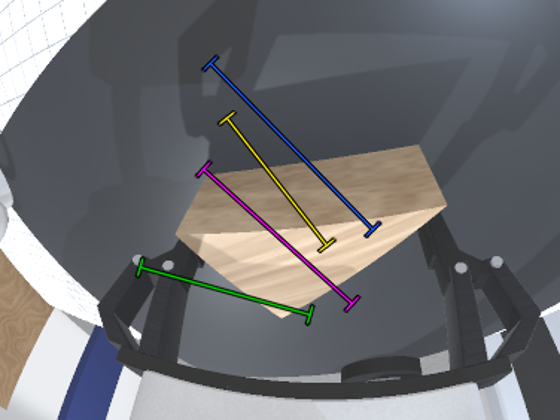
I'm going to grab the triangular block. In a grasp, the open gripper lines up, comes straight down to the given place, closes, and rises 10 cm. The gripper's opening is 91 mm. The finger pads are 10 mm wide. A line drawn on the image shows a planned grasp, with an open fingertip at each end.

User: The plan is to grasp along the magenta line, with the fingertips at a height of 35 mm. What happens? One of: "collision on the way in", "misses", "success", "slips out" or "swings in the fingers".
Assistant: success
